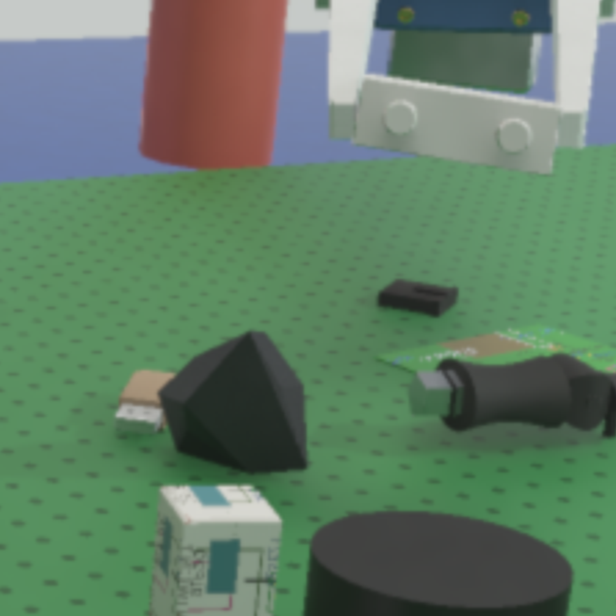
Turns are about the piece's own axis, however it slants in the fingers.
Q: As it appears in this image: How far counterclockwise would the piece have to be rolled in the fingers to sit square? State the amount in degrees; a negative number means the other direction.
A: 7
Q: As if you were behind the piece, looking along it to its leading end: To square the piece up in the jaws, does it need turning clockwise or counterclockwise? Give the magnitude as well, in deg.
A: 7° clockwise
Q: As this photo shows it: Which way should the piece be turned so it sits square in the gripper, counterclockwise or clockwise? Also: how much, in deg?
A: 7° counterclockwise
